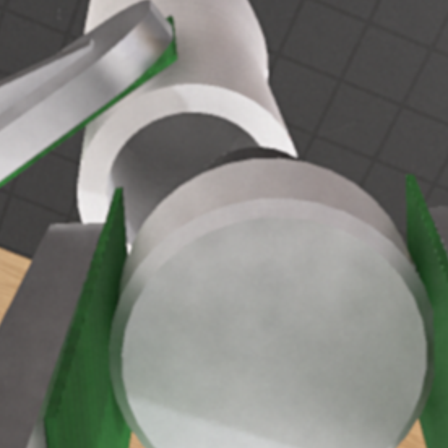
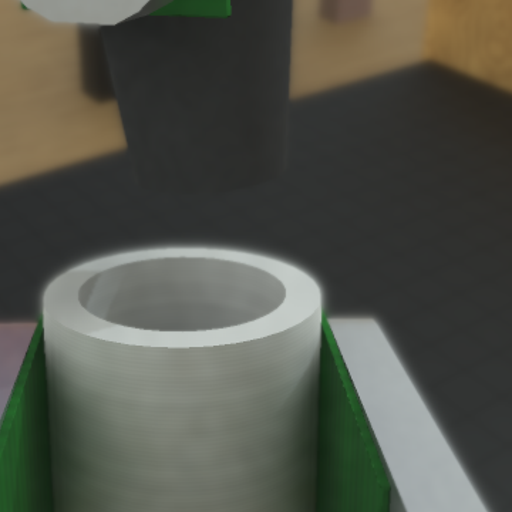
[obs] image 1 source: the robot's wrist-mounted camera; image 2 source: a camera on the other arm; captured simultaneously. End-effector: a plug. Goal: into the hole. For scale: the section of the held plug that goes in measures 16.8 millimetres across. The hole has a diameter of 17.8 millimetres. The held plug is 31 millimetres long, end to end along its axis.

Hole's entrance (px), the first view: (191, 191)
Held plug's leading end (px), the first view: (257, 212)
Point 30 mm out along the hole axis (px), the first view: (208, 330)
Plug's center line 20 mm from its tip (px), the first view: (267, 296)
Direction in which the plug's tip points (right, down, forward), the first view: [-0.04, -0.21, 0.98]
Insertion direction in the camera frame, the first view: [-0.11, -0.27, 0.96]
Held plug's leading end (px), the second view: (210, 172)
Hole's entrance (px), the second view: (181, 290)
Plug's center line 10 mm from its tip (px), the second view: (199, 60)
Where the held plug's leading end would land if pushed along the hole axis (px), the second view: (210, 268)
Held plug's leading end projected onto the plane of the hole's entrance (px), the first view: (248, 179)

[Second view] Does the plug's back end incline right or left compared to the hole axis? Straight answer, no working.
Left

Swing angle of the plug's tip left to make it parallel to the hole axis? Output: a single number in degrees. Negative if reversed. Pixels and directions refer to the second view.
4.9

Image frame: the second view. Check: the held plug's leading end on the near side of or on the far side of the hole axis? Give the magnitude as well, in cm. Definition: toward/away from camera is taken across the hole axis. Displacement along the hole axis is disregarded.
Far side, 0.57 cm

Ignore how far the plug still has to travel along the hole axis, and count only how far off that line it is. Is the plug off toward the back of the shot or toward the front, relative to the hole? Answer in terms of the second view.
Toward the back

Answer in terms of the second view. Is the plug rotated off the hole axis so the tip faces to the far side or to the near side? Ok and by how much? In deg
Far side, 1.3°
